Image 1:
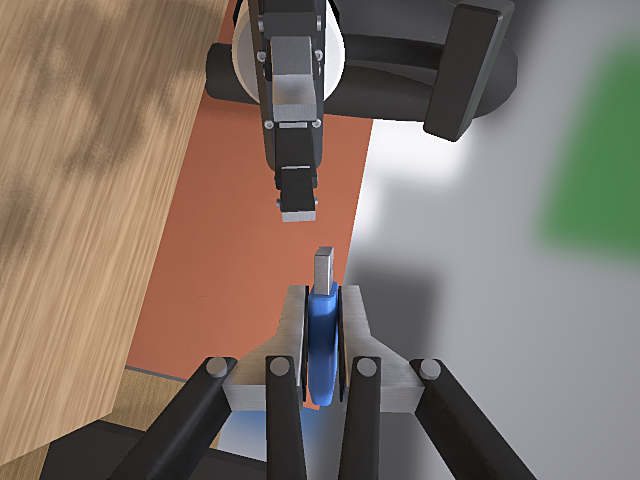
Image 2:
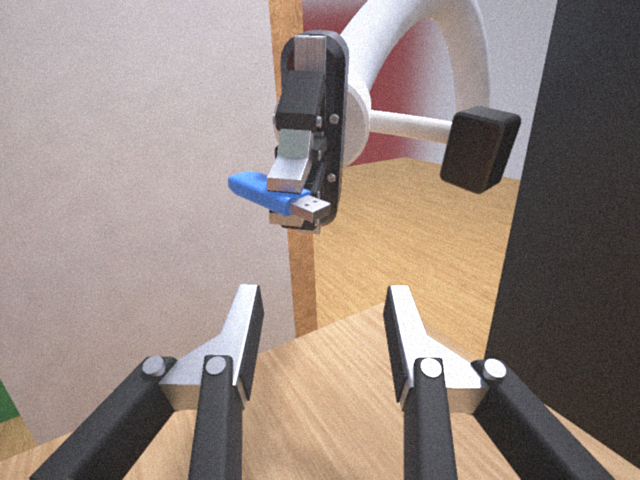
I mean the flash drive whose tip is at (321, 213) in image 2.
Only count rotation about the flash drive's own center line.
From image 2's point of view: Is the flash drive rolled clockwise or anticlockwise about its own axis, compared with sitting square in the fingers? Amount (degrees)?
6.6 deg clockwise

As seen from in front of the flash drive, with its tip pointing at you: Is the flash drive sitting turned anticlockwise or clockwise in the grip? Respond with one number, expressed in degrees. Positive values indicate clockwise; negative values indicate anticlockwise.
6.6

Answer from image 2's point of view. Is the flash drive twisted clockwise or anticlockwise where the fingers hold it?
clockwise
